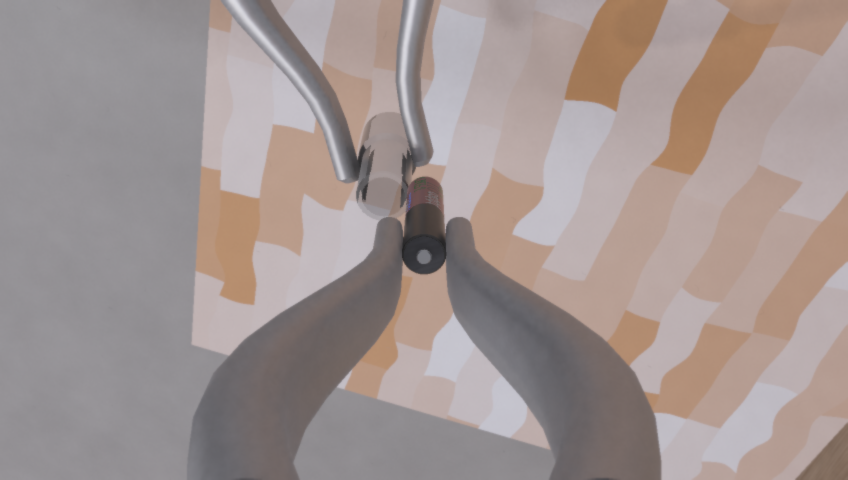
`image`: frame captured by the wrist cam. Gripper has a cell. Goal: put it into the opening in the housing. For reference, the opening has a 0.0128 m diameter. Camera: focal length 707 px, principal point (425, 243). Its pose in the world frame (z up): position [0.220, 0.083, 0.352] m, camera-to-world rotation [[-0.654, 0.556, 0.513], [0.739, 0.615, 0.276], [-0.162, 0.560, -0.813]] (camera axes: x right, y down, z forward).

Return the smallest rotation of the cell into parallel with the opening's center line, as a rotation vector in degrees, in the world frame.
[-5, 5, -1]
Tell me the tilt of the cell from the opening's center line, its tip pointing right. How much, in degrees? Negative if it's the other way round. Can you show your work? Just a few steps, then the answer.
Tip at (425, 193)
30 mm back along its center line: (424, 232)
If it were straight, that would be at (425, 244)
The difference has a component of 1.8 px left
At about 3.94 px/mm, that's 1.8 / 3.94 = 0.5 mm
Its back end leans asin(0.5 / 30) = 1° that way, so its tip points right
So: 1
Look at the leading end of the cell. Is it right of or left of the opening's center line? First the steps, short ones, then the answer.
Tip at (425, 193), opening at (383, 197)
Gap along the axis ≈ 0.7 mm
Pushed straight in, it lands at (425, 192)
Its miss has a component of 41.3 px right
Scale that way ≈ 3.41 px/mm
Offset = 41.3 / 3.41 = 12.1 mm
So: right
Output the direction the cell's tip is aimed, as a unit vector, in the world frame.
[0.25, 0.01, -0.97]
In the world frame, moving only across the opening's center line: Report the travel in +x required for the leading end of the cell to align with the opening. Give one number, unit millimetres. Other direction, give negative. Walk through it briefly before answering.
Move right ≈ -12.1 mm, along [-0.61, 0.78, -0.16]
Move away from the camera ≈ 2.4 mm, along [0.78, 0.62, 0.09]
x: -12.1 × -0.61 + 2.4 × 0.78 = 9.3 mm
So: 9.3
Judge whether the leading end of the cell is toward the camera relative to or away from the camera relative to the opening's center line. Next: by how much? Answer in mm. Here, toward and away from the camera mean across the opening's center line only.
toward, 2.4 mm
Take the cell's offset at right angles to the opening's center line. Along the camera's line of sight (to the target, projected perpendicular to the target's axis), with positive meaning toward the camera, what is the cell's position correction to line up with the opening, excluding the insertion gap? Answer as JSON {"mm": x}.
{"mm": -2.4}
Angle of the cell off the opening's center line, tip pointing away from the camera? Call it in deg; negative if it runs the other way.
7
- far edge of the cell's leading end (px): (424, 209)
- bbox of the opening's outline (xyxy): [361, 177, 405, 216]
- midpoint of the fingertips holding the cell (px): (424, 242)
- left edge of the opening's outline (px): (361, 195)
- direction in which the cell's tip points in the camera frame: [0.01, -0.40, 0.92]
